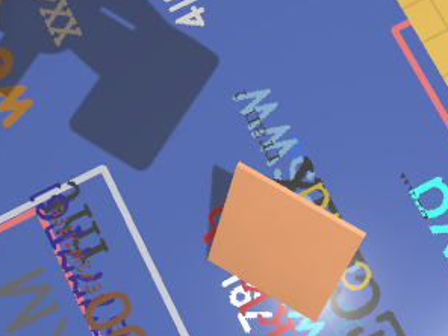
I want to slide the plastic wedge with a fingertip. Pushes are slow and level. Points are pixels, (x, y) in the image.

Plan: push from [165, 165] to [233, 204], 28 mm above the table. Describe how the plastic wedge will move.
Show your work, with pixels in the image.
In the image, it goes mostly right.
The center of mass is at [288, 237].
The push's line passes through the center of mass.
Pushing right, through the center of mass, slides it with almost no turn.
Answer: It slides along with almost no turn.
